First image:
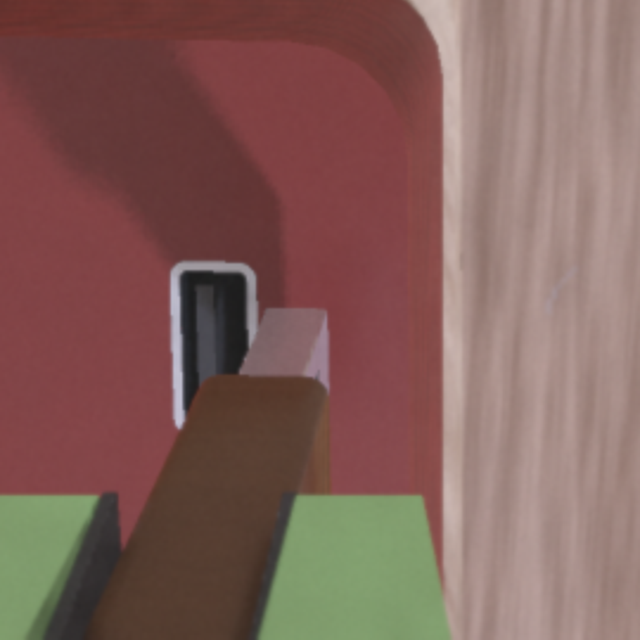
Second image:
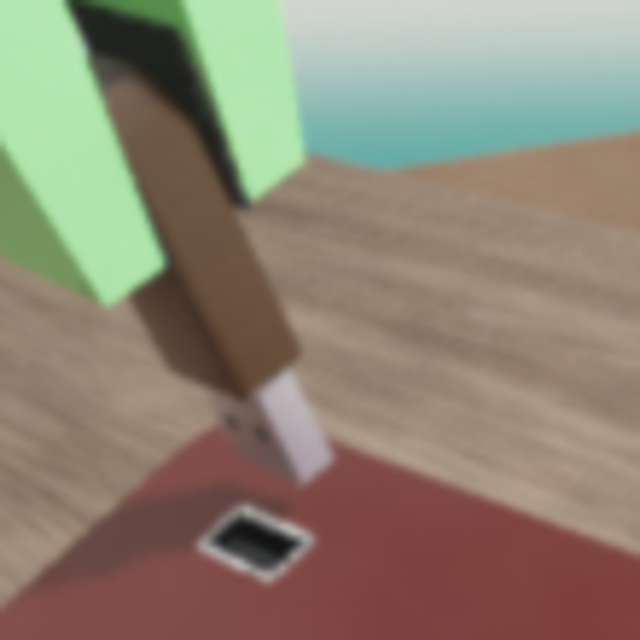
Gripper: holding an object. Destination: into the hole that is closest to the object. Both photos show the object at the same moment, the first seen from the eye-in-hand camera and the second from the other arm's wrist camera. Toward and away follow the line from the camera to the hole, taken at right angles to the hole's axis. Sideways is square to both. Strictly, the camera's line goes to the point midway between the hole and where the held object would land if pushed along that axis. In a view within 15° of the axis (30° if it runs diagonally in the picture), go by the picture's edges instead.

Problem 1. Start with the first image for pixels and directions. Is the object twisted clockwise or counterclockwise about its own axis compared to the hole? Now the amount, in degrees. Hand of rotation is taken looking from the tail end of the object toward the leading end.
0°
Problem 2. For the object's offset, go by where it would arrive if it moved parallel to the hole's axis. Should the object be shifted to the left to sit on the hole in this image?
Yes
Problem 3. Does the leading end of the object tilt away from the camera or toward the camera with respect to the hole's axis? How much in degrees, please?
1° toward
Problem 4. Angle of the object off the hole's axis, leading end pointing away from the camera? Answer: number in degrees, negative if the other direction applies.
-1
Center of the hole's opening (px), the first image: (215, 349)
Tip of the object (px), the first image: (298, 383)
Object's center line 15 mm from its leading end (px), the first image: (259, 499)
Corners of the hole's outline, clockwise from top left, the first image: (178, 269), (247, 271), (250, 428), (183, 426)
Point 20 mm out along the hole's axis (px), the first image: (134, 485)
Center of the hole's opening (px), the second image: (255, 542)
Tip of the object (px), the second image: (285, 458)
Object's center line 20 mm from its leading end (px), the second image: (200, 294)
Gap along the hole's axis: 5 mm
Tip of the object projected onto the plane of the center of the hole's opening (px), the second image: (307, 495)
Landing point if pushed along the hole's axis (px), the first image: (312, 353)
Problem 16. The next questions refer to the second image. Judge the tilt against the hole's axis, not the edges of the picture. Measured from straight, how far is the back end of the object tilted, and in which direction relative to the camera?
2°, toward the camera
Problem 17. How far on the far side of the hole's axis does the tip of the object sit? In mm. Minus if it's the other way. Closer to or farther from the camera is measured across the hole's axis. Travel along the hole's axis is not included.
3
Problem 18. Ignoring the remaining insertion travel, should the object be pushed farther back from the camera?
No.
